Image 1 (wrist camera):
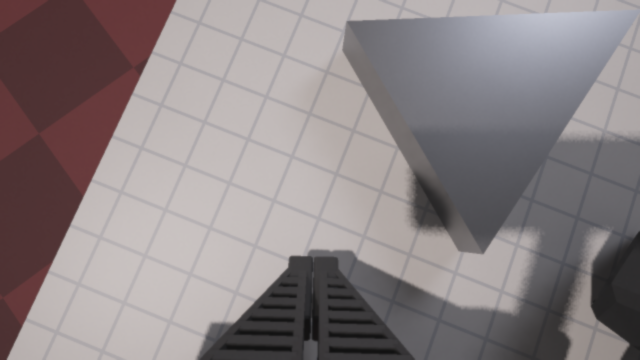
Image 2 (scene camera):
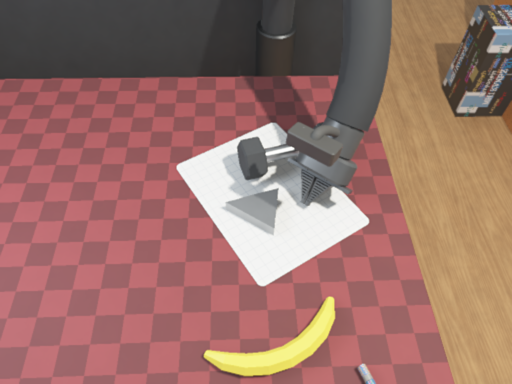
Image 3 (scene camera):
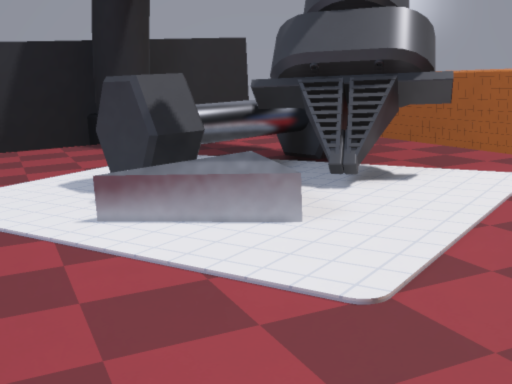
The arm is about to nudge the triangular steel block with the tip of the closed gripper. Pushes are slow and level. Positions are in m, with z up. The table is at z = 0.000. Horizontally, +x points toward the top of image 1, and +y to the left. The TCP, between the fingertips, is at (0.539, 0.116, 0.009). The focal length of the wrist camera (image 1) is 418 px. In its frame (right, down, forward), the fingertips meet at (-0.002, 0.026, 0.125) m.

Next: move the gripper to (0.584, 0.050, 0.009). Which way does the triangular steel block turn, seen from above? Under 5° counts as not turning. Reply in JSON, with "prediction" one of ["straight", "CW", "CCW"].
{"prediction": "CCW"}

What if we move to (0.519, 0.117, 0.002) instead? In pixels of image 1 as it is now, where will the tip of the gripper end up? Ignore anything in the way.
(312, 334)

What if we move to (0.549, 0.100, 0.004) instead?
(364, 236)

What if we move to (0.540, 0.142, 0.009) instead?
(225, 266)
